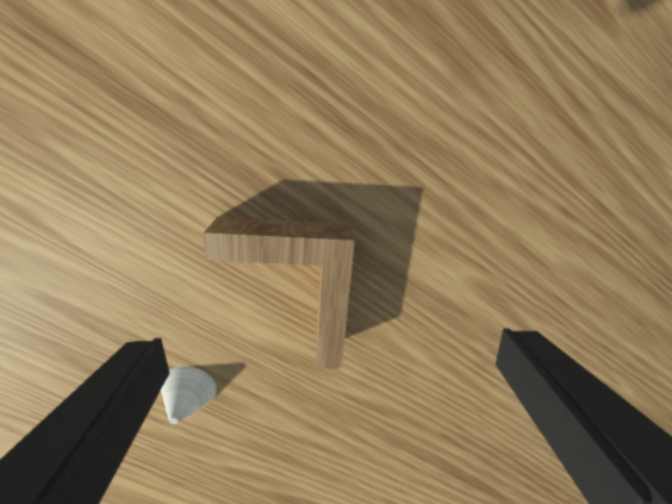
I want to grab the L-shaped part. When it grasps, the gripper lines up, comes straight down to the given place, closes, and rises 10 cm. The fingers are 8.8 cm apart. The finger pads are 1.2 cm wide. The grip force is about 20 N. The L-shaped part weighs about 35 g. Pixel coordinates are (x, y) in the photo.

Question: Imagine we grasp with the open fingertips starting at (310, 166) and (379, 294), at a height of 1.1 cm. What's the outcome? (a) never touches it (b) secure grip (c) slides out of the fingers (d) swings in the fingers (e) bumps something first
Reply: c
